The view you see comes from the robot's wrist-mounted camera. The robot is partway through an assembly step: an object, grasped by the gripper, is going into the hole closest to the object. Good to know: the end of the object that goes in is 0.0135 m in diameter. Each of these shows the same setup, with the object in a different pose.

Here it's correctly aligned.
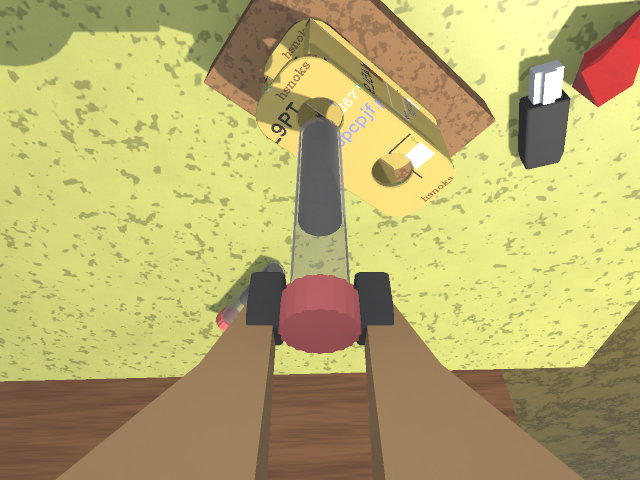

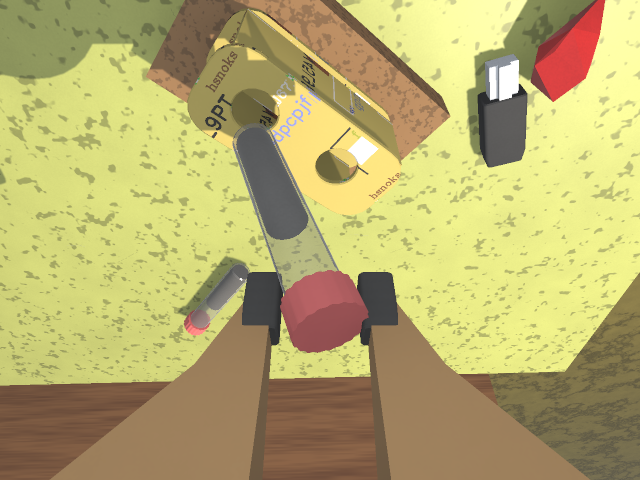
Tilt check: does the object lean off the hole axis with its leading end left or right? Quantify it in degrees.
left, 18°
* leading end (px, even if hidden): (252, 140)
